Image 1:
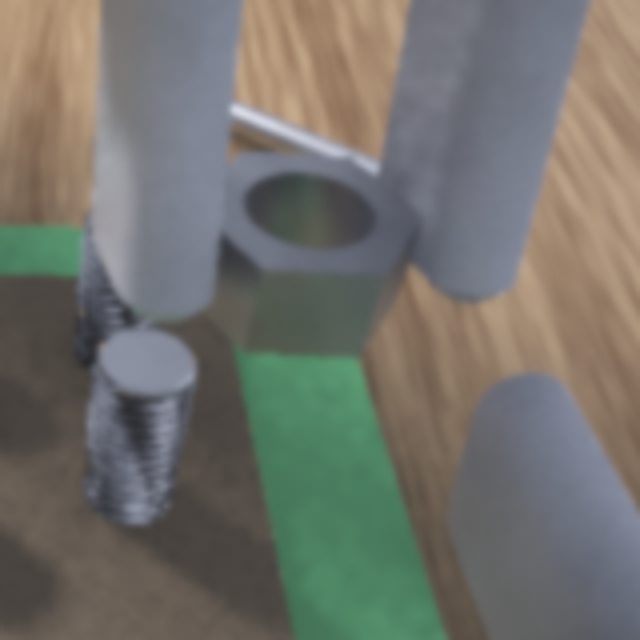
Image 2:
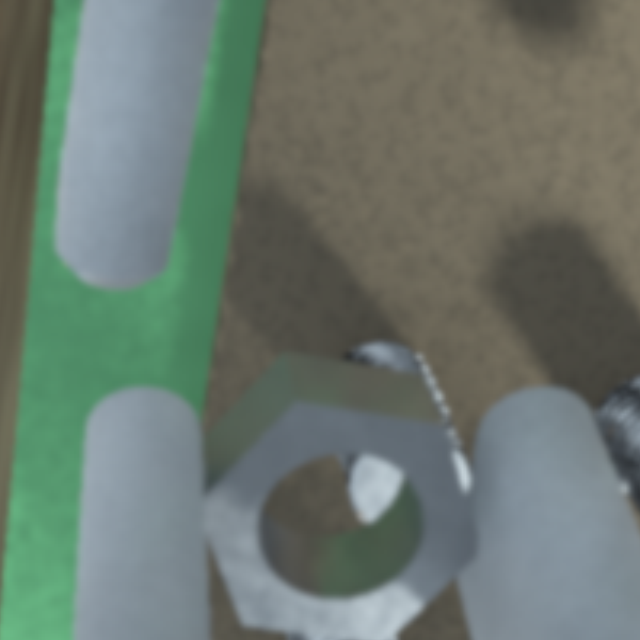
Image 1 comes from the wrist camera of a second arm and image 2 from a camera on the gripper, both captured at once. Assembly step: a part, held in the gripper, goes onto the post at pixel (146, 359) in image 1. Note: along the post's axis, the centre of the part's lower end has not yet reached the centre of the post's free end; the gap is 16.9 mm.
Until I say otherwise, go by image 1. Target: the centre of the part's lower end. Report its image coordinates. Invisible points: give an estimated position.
[288, 294]

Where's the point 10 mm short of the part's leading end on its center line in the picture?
[308, 211]

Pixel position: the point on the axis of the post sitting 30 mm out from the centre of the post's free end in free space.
[179, 128]

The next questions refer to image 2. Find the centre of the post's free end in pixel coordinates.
[411, 486]

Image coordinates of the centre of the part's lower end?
[325, 468]

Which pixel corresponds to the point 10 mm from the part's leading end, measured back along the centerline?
[340, 527]

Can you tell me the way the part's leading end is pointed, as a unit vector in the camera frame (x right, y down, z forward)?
[0.00, -0.45, 0.89]

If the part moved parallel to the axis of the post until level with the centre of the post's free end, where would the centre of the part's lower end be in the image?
[305, 388]

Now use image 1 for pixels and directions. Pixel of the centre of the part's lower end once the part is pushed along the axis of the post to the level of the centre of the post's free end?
[258, 414]

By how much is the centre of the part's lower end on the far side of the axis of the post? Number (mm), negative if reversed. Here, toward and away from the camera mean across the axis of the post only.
-5.6

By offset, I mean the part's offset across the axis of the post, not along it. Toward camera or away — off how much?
5.6 mm toward the camera.

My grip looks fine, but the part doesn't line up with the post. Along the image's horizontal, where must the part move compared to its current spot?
To the left of it.

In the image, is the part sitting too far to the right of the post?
Yes

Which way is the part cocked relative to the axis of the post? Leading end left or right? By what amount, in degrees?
0.0°
